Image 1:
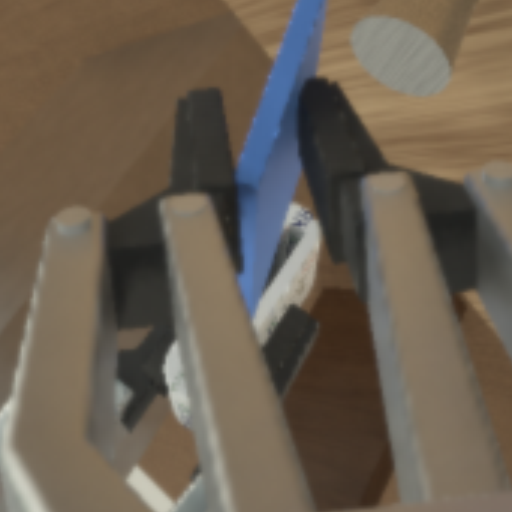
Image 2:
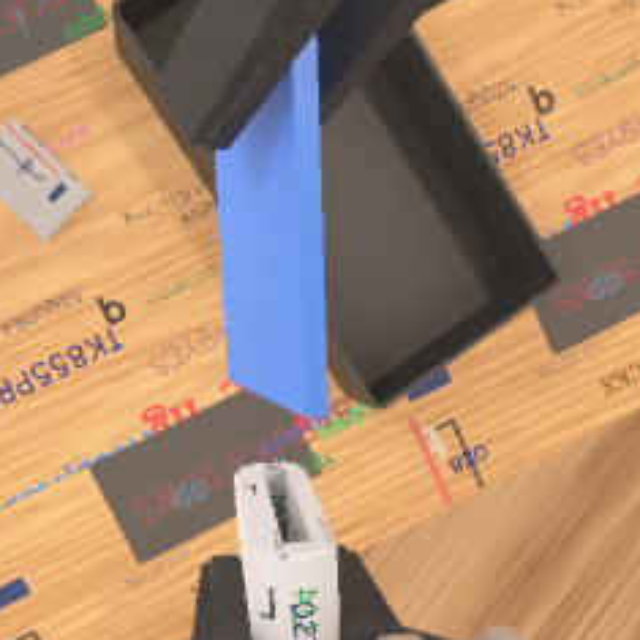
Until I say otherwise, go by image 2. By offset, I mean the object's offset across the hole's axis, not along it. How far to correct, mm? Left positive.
-1.0 mm

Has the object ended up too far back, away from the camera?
Yes

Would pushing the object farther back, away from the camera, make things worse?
Yes

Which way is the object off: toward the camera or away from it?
Away from the camera, 7.9 mm.
